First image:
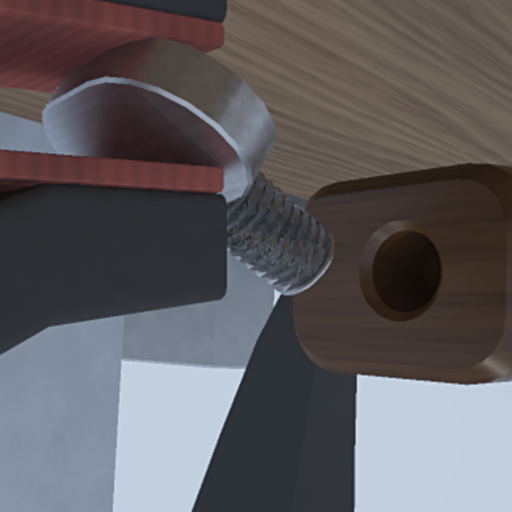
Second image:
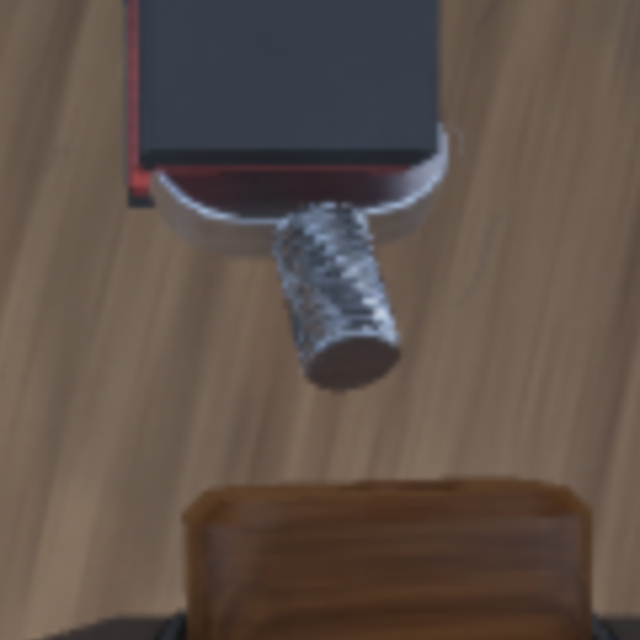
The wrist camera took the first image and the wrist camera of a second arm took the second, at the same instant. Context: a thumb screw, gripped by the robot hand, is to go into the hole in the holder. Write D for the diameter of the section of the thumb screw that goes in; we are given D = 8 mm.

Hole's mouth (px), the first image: (399, 271)
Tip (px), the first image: (306, 264)
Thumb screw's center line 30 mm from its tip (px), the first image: (82, 76)
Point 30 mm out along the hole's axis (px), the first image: (163, 268)
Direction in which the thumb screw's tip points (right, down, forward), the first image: [0.77, 0.55, 0.33]
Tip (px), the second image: (353, 363)
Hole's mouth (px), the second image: (401, 486)
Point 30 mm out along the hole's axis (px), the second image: (395, 97)
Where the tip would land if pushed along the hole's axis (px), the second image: (355, 487)
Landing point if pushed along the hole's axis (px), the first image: (371, 265)

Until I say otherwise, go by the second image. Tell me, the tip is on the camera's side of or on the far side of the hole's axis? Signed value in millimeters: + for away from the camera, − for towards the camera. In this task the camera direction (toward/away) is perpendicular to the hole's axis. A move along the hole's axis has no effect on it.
-0.1

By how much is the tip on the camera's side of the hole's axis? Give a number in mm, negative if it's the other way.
0.1

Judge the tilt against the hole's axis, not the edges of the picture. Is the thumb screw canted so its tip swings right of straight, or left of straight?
Right

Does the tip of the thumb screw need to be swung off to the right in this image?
No.

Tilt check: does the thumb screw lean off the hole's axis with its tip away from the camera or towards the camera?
Towards

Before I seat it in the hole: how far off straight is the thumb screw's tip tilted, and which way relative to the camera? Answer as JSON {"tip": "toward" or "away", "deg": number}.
{"tip": "toward", "deg": 33}

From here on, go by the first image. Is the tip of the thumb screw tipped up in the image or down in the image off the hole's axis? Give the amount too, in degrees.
Down, 34 degrees
